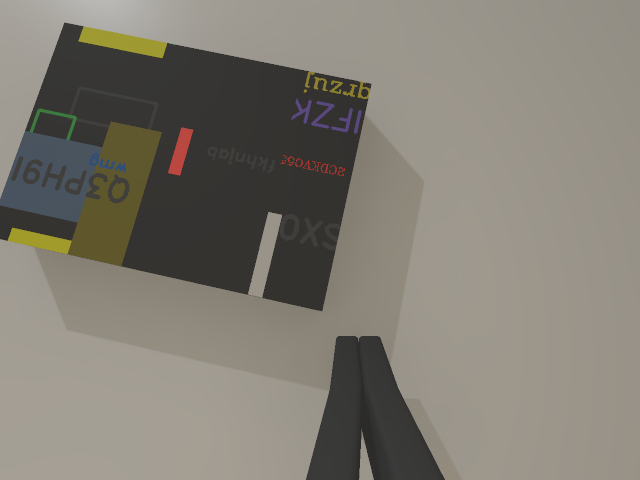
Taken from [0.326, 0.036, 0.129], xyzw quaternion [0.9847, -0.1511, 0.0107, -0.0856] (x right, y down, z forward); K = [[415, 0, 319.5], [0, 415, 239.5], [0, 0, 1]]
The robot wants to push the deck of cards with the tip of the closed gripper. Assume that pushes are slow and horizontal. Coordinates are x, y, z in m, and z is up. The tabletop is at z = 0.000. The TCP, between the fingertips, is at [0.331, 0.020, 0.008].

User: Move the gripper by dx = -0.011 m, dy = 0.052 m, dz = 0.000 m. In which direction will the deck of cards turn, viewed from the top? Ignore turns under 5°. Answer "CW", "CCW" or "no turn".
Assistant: CCW
